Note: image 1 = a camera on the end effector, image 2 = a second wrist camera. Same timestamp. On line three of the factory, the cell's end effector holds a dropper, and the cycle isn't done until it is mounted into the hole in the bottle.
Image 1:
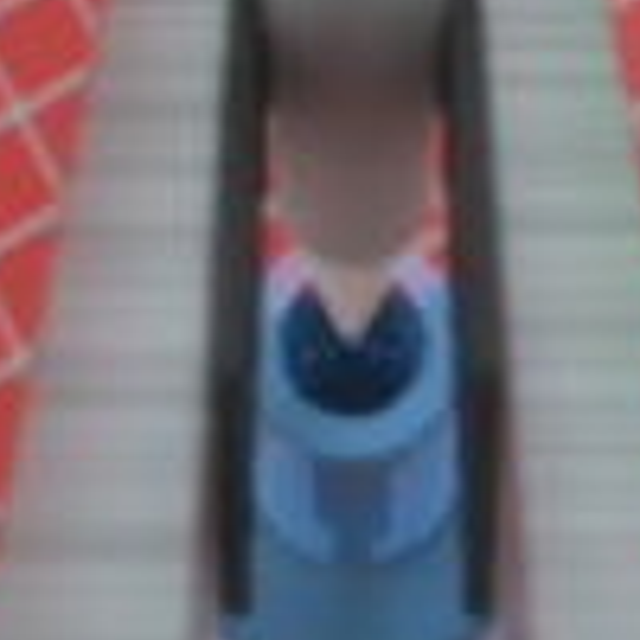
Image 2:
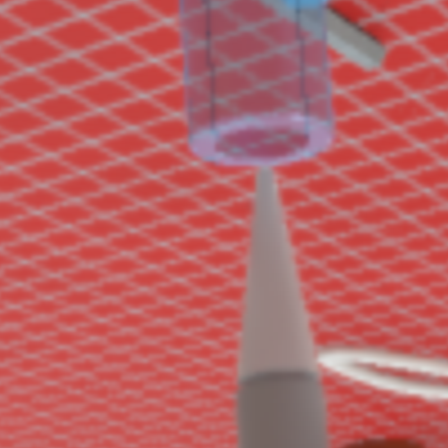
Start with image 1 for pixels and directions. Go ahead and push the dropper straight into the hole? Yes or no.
Yes. It's lined up and straight, so slide it straight in.
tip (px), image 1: (351, 323)
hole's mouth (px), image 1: (352, 341)
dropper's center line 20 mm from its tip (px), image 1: (352, 196)
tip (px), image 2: (265, 171)
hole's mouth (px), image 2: (262, 143)
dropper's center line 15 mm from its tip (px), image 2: (275, 326)
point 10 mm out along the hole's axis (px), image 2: (269, 246)
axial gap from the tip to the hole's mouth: 2.7 mm
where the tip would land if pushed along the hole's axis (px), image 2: (263, 144)
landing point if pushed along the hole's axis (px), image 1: (351, 339)
